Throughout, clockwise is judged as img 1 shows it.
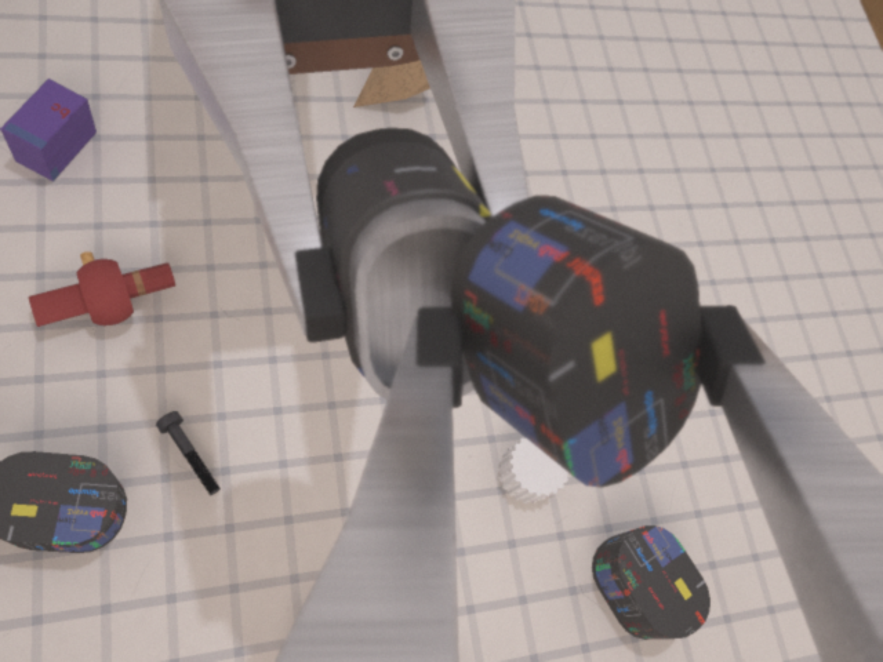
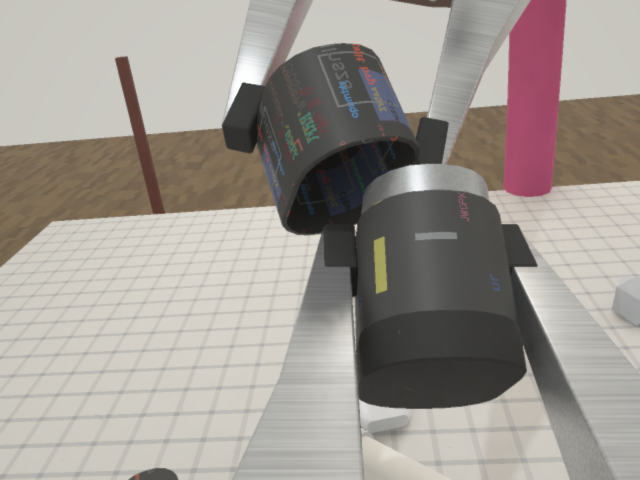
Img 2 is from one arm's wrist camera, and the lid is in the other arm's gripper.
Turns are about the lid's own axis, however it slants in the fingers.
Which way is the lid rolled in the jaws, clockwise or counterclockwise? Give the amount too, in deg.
counterclockwise, 16.0°
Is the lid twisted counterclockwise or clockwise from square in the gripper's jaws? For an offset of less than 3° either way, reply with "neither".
counterclockwise
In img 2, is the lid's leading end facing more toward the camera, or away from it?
toward
